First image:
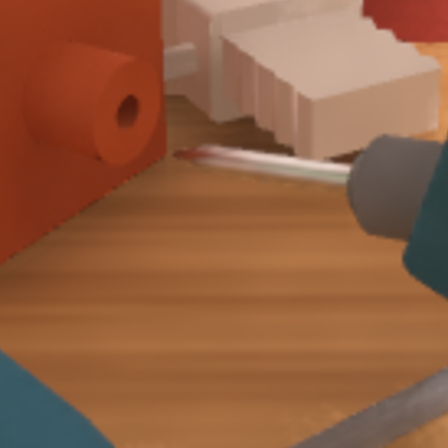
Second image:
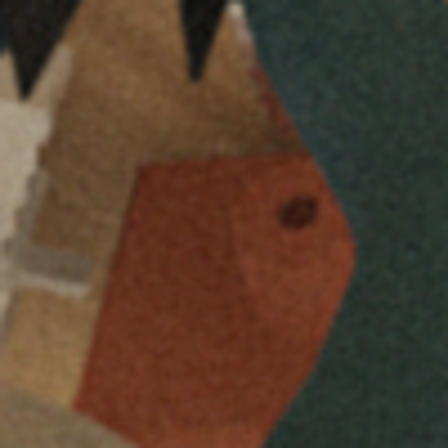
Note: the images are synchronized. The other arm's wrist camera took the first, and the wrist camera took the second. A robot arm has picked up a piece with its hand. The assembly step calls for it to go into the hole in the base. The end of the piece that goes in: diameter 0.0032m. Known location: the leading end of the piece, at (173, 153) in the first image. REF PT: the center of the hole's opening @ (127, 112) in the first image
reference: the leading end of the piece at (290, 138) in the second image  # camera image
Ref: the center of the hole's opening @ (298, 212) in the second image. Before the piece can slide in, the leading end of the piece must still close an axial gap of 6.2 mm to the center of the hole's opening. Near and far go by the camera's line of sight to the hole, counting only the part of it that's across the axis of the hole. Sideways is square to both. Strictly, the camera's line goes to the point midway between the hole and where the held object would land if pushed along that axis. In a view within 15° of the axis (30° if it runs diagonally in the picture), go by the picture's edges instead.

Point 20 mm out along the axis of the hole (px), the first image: (277, 157)
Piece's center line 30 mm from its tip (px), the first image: (411, 190)
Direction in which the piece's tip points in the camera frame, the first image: [-0.80, -0.10, 0.60]
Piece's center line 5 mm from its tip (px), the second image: (279, 106)
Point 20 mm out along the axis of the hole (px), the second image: (257, 59)
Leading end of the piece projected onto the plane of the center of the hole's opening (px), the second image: (302, 182)
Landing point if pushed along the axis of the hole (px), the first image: (130, 140)
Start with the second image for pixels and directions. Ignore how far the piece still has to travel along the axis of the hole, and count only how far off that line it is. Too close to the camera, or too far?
Too far.
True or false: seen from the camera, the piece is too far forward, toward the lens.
False
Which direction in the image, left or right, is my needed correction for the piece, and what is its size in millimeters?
Left, 1 mm
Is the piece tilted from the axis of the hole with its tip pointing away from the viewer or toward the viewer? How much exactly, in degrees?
Away, 8°
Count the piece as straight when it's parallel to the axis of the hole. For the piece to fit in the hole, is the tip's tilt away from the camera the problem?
Yes
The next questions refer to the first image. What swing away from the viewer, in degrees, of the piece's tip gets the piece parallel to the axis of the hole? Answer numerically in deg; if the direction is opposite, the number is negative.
-5
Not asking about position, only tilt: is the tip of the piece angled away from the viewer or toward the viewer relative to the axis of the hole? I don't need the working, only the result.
Away
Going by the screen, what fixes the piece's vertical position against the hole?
Bring it higher
